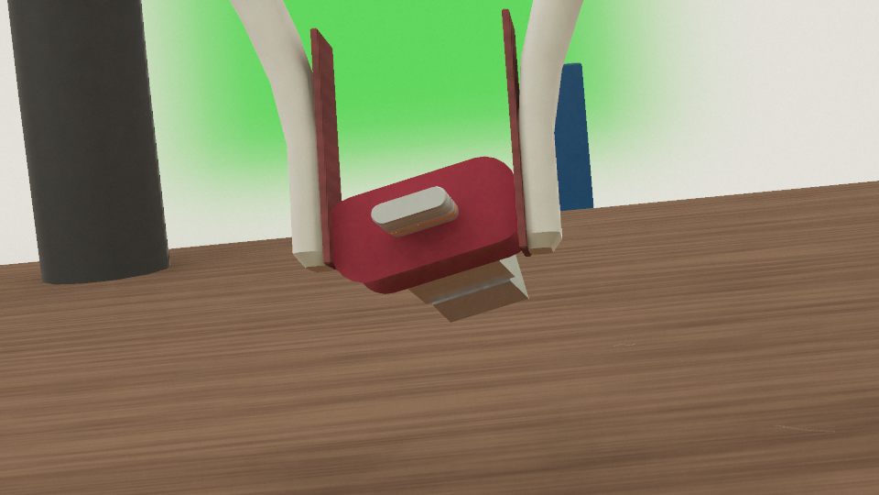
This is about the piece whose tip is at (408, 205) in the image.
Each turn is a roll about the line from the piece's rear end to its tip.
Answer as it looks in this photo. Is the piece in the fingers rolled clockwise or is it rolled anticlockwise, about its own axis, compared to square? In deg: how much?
12.7° anticlockwise
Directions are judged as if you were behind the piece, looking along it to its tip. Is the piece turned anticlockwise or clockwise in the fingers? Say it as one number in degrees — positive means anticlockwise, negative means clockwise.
-12.7
